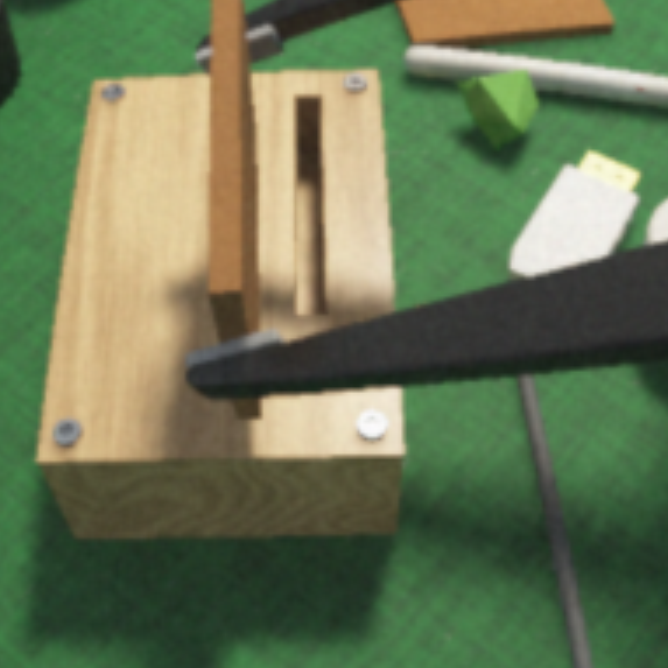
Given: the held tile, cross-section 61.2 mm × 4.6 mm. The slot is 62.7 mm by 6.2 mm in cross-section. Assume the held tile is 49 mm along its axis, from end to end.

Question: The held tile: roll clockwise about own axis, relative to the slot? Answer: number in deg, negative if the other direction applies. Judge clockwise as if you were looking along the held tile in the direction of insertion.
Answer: -1.2
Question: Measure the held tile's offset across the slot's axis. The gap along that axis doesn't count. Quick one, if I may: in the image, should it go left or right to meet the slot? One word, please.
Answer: right
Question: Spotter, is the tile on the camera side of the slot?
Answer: Yes
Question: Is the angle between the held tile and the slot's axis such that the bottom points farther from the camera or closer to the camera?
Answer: farther
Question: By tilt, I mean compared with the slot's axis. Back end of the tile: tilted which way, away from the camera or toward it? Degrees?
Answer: Toward the camera, 9.6°
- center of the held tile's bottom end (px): [247, 268]
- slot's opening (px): [309, 194]
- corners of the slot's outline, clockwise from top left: [294, 95], [321, 94], [326, 313], [294, 314]
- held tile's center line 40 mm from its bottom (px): [229, 147]
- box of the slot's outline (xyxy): [294, 94, 326, 314]
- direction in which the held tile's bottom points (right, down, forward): [0.01, 0.37, 0.93]
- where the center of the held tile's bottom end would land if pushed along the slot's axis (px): [251, 305]
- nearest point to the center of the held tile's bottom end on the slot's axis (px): [307, 157]
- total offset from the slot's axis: 31 mm
